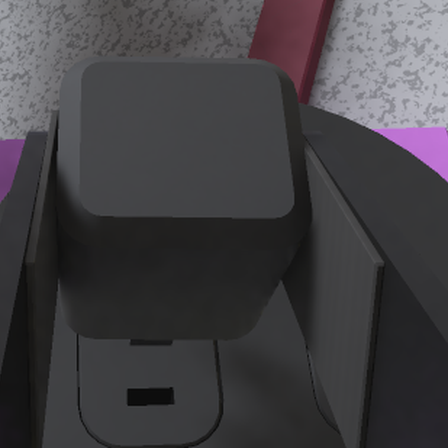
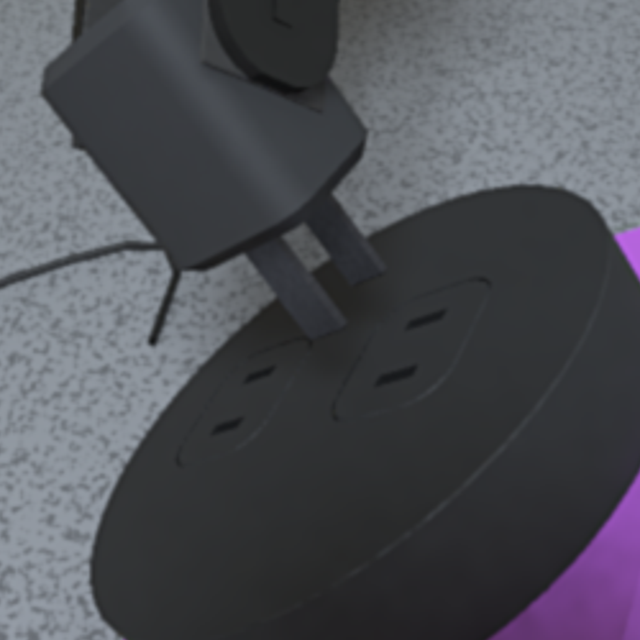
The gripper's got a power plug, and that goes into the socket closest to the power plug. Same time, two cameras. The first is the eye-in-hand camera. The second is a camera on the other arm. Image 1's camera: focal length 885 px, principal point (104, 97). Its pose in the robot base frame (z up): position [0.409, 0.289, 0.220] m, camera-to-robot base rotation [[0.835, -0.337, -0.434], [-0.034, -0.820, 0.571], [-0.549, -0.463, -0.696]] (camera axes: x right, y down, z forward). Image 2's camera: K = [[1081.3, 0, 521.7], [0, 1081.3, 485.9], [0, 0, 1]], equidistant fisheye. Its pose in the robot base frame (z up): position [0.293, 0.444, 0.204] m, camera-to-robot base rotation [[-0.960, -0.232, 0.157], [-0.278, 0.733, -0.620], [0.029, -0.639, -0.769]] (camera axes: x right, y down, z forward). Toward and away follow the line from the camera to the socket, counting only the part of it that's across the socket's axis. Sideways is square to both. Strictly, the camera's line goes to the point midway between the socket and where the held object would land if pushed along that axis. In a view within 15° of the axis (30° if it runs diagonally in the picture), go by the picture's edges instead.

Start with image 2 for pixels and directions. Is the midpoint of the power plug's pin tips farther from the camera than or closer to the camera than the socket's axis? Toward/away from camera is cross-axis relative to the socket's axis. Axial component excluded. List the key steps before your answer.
Image 2: tip at (350, 304), socket at (411, 347)
Image 1: tip at (149, 300), socket at (148, 357)
Let g be the gap along the axis, d the offset away from image 2's camera, and s the offset to the right in image 2
s ≈ -3.1 mm
In image 2 it looks 9.8 mm out along the axis: 0.91 g + 0.41 d = 9.8
In image 1 it looks -0.9 mm across the axis (right is positive): 0.8 d - 0.6 s = -0.9
Solving: g = 12.3 mm, d = -3.4 mm
Final answer: Closer

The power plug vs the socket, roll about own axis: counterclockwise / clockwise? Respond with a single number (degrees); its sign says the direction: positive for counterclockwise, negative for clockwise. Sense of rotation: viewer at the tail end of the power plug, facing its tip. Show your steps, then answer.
Across its tip, its midline runs from (335, 310) to (366, 298)
Matched to the socket, that would run from (334, 311) to (366, 298)
So it's rolled about 2° clockwise
Final answer: -2

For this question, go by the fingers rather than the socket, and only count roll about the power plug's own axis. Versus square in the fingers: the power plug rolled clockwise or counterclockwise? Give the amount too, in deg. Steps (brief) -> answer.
Across its tip, its midline runs from (335, 310) to (366, 298)
Square in the fingers, that would run from (335, 310) to (366, 298)
So it's rolled about 0°
Final answer: 0 deg

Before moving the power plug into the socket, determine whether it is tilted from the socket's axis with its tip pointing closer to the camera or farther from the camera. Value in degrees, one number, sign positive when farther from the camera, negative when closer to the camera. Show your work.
If it were straight, the power plug would be seen about 69° from end-on
It's seen about 72° from end-on
Its tail end leans 72 - 69 = 3° farther from the camera, so its tip points closer to the camera
Final answer: -3

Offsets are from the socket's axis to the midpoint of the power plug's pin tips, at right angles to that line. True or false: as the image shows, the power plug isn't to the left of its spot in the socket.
False

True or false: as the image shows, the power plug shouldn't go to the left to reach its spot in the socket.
True
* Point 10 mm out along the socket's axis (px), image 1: (150, 335)
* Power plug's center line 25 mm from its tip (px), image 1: (162, 236)
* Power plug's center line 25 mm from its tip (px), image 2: (244, 163)
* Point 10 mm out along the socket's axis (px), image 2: (372, 296)
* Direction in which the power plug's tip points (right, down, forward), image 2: [0.51, 0.69, 0.51]
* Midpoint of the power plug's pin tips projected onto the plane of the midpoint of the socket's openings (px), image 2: (400, 368)
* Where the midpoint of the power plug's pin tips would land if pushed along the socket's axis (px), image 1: (146, 329)
